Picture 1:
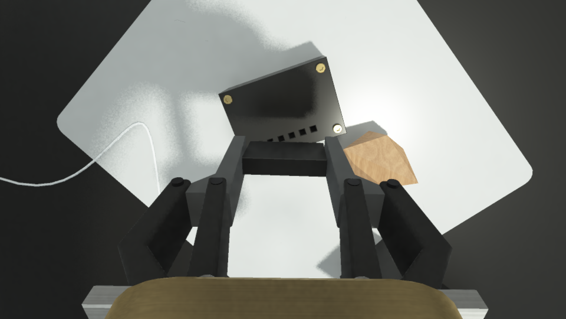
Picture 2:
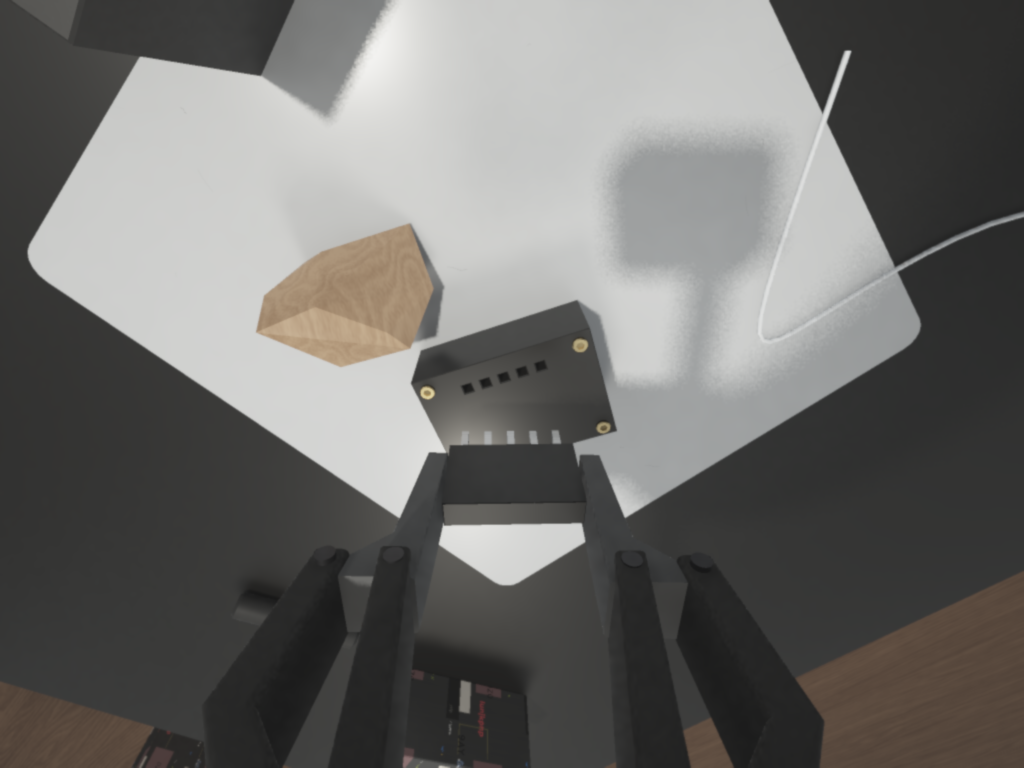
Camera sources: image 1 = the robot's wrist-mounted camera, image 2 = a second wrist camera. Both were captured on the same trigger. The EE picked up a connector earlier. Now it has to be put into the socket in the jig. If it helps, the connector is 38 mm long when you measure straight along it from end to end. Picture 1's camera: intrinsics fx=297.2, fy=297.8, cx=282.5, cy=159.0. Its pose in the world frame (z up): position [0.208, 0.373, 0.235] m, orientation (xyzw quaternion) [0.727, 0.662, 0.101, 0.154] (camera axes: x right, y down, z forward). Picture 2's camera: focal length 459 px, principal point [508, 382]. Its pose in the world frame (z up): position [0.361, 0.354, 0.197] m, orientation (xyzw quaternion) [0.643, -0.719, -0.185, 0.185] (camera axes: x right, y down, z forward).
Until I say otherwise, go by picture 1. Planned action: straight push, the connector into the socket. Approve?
No. Roll the connector 19° anticlockwise, as seen from its tail end. Move the connector 2 mm to the right and 5 mm further from the camera. Then push it straight in.
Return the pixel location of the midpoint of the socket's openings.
[291, 135]
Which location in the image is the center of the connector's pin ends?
[287, 143]
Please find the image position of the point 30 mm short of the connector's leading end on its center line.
[284, 161]
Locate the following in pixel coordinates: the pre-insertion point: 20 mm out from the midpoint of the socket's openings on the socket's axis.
[290, 144]
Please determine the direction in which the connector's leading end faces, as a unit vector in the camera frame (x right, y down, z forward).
[0.06, -0.36, 0.93]
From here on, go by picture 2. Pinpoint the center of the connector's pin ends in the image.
[510, 433]
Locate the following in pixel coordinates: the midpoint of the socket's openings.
[503, 377]
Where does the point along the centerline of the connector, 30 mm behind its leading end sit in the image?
[513, 493]
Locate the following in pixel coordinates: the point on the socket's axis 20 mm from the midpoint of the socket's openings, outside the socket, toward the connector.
[505, 404]
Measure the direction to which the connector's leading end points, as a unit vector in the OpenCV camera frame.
[-0.03, -0.51, 0.86]
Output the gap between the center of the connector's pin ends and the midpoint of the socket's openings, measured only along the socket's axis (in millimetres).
32 mm
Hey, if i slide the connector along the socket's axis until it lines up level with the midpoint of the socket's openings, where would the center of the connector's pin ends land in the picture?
[507, 387]
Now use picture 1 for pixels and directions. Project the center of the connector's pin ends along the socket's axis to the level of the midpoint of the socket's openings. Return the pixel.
[289, 129]
